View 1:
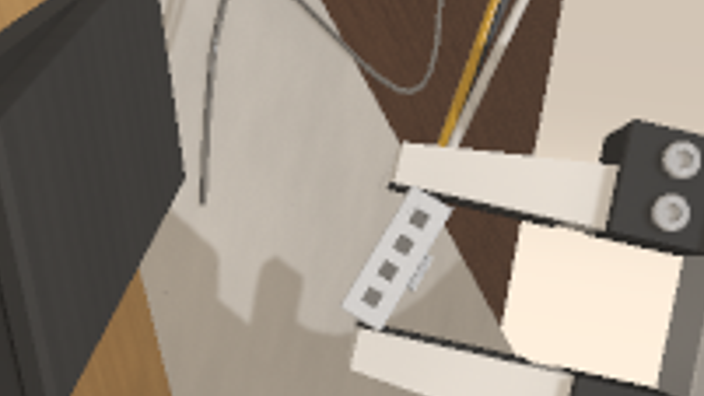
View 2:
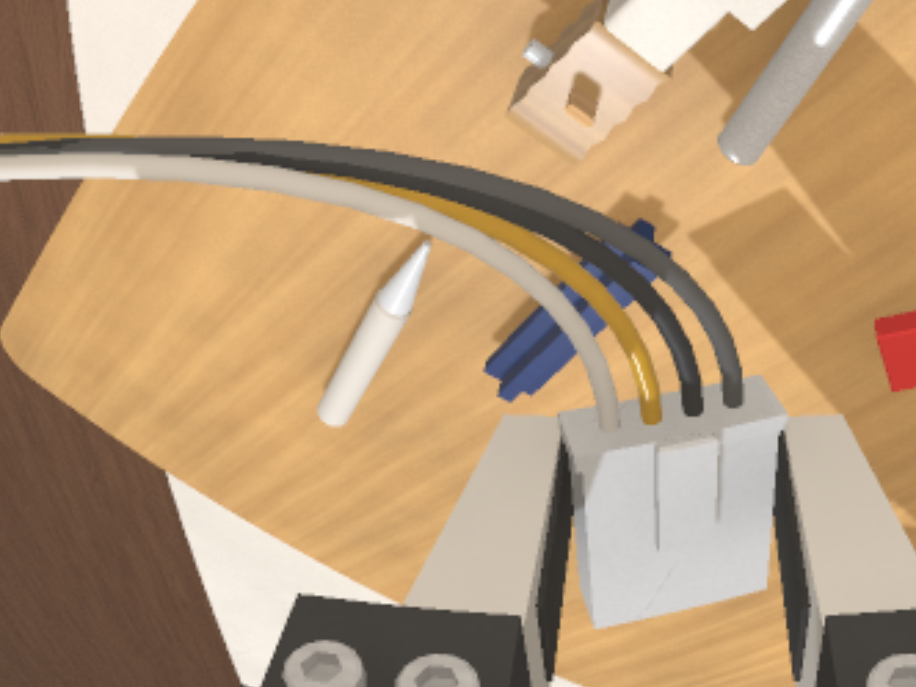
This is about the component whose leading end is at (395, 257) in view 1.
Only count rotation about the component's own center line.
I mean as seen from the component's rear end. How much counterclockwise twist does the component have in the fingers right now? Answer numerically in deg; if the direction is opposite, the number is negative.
18
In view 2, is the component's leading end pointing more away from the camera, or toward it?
away
